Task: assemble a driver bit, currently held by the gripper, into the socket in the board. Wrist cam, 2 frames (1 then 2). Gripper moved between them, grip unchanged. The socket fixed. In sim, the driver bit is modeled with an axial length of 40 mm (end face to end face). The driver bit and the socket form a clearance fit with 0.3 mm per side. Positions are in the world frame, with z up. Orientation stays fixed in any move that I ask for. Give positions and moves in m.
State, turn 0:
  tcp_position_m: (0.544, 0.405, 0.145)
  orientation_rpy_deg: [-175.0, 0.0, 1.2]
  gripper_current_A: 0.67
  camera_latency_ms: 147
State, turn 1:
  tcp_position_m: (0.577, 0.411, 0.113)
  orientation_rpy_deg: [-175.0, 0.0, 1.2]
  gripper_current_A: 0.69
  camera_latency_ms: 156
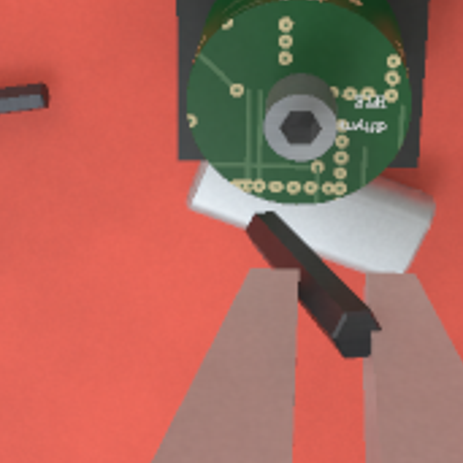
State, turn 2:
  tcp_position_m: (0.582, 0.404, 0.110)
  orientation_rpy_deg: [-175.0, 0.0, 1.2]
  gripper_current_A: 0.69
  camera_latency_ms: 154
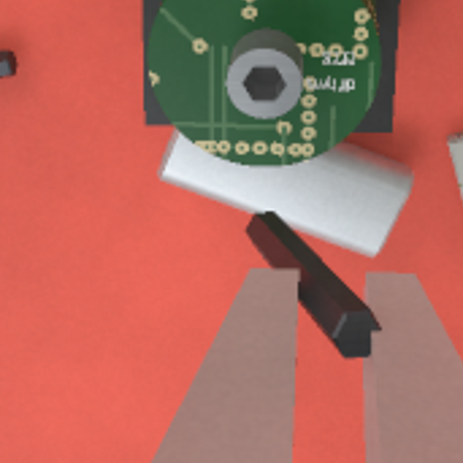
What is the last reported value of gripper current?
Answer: 0.69 A
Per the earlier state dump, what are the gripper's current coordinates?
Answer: (0.582, 0.404, 0.110)
